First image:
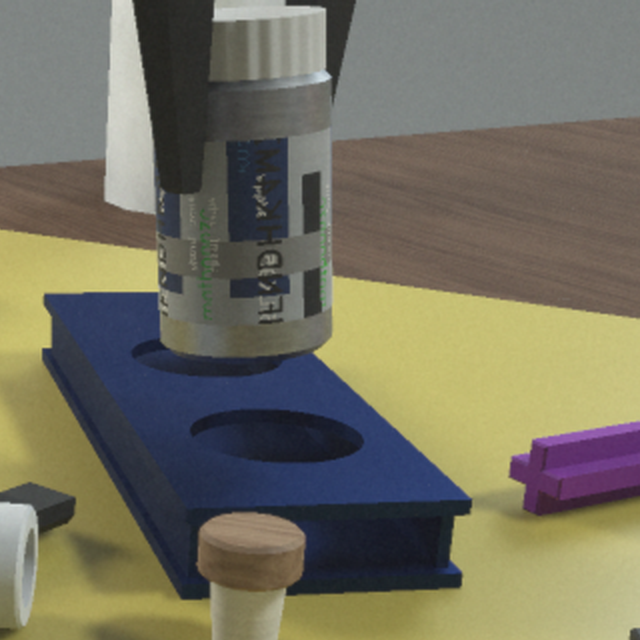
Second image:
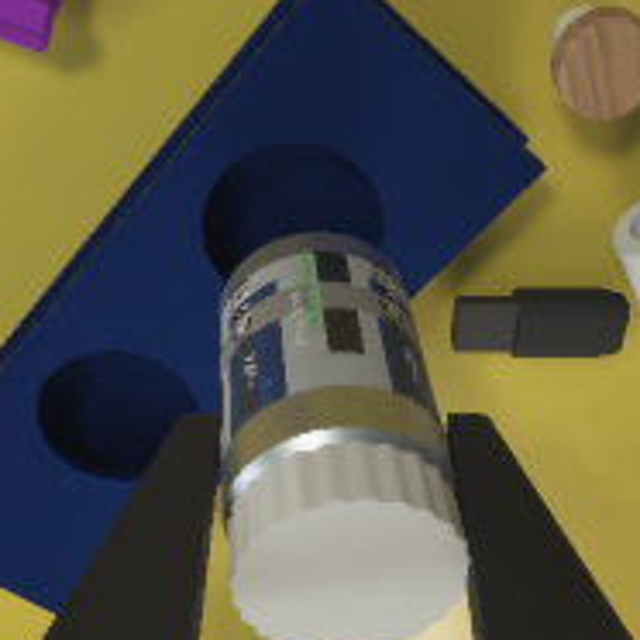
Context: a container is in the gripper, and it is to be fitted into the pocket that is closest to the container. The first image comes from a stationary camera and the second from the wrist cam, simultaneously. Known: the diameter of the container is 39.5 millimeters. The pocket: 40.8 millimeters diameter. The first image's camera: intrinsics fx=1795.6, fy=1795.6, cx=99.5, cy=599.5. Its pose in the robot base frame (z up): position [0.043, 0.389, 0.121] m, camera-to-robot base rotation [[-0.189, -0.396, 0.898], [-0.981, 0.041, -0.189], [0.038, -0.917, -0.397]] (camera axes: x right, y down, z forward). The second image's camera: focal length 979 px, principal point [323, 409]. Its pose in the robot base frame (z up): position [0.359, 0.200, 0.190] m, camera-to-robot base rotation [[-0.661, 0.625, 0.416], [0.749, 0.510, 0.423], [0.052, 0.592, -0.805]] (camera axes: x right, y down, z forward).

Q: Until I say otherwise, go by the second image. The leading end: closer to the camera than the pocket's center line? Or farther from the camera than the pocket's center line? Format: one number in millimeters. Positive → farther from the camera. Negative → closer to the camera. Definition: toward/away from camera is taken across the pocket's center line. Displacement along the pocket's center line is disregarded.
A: 8

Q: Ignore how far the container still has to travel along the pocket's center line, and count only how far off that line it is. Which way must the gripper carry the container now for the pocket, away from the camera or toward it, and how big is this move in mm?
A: Toward the camera, 8 mm.

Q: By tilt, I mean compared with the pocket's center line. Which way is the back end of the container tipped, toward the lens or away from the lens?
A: Away from the lens

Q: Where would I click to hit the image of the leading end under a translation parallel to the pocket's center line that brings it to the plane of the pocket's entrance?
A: [309, 262]

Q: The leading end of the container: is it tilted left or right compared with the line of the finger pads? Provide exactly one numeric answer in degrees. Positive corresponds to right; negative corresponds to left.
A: -5

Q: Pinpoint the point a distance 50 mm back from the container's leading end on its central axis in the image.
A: [336, 477]

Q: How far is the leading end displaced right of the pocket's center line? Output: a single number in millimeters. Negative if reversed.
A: 3

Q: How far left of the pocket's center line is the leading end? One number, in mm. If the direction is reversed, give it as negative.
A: -3

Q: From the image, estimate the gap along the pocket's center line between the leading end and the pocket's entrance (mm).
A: 21 mm

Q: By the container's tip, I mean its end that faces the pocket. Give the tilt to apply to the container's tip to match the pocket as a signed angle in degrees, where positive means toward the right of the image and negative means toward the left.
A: +2°

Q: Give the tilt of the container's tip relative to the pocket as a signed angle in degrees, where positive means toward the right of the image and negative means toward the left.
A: -2°

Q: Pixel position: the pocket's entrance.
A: [293, 230]

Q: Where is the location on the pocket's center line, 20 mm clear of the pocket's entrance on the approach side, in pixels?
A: [296, 273]

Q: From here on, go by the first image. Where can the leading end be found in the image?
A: [246, 343]

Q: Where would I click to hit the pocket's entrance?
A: [276, 434]

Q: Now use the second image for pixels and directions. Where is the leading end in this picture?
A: [313, 309]

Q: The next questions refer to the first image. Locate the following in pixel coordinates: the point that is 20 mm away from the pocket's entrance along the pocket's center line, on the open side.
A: [283, 352]

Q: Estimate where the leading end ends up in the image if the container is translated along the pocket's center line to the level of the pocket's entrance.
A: [240, 430]

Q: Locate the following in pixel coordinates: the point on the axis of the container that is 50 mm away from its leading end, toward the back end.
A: [241, 122]
